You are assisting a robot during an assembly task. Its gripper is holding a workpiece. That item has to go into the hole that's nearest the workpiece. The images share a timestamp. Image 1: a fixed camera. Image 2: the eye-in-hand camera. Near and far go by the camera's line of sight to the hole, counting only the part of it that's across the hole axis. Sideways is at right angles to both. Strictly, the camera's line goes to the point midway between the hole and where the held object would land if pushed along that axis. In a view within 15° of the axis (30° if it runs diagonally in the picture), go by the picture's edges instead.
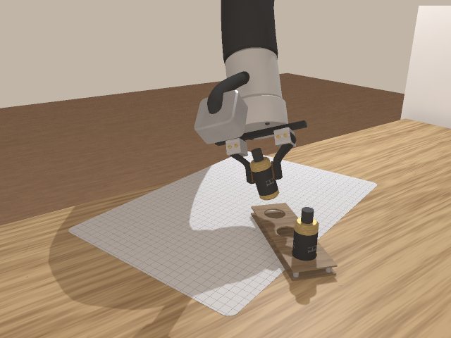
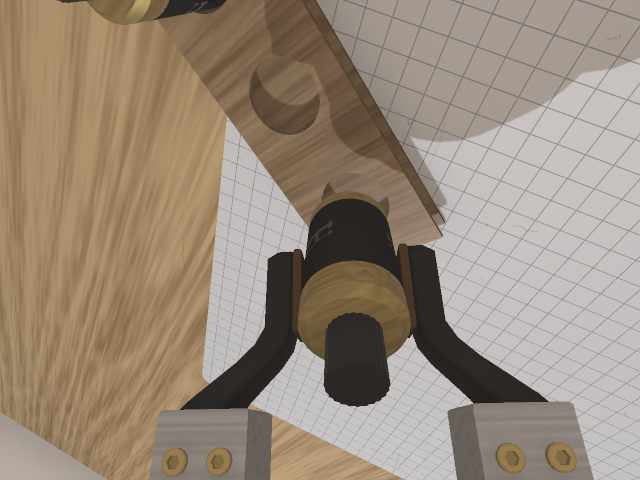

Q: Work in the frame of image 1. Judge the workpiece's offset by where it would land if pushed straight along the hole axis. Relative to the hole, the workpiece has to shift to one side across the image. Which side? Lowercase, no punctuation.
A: right
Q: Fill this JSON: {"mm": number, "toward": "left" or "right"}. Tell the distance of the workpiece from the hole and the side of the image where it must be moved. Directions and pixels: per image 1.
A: {"mm": 6.3, "toward": "right"}
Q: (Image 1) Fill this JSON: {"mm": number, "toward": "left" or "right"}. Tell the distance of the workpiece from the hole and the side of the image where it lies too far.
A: {"mm": 6.3, "toward": "left"}
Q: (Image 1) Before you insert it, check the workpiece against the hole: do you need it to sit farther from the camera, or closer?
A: Farther
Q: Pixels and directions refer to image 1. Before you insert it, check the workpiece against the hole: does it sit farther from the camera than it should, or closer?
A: Closer
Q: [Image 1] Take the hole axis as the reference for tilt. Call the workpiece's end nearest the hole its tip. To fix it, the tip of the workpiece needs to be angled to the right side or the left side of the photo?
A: It needs to be angled to the left side.
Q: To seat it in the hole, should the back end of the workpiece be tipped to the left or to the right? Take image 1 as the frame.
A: right
